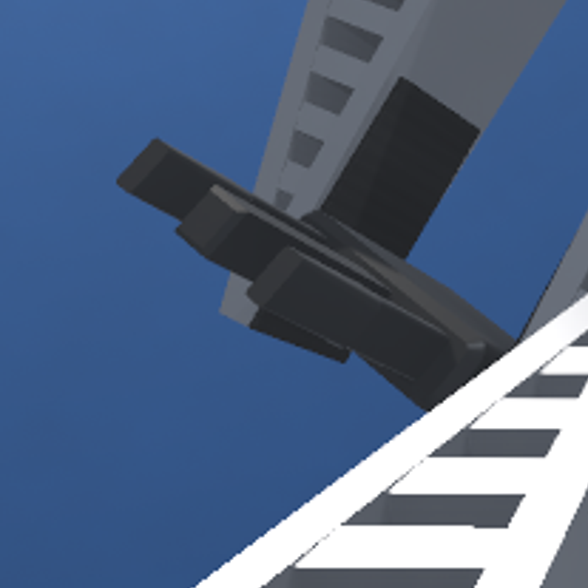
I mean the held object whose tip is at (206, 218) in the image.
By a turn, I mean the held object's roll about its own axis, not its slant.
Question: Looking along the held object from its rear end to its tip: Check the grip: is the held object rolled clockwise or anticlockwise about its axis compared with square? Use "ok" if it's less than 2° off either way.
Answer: Anticlockwise
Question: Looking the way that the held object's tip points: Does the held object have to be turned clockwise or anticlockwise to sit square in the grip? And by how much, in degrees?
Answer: Clockwise, 10.4°
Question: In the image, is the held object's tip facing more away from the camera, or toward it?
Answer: Toward
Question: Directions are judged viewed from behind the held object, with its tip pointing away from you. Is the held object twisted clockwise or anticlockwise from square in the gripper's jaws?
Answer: Anticlockwise
